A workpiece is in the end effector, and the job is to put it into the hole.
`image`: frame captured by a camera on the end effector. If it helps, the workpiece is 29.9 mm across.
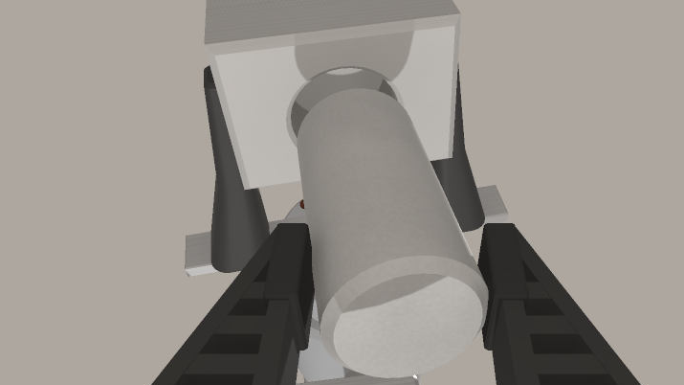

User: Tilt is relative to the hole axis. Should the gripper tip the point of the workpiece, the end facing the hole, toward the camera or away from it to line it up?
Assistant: Toward the camera
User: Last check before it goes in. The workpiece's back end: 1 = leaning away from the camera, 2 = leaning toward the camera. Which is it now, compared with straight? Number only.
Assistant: 2
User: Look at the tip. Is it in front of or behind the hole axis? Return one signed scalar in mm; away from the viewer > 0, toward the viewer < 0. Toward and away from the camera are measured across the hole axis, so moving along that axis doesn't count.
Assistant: -6.6
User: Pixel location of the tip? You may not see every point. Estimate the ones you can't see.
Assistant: (355, 138)
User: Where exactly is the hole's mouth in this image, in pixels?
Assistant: (346, 119)
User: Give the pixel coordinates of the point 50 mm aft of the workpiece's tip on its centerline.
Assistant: (393, 273)
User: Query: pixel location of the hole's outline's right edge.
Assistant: (399, 105)
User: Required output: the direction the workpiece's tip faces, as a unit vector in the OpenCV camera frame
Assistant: [-0.20, -0.59, 0.78]
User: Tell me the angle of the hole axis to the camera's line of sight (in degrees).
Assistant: 36°
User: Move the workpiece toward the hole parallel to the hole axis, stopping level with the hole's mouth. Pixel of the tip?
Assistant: (345, 99)
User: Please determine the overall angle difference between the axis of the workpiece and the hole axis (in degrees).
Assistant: 7°
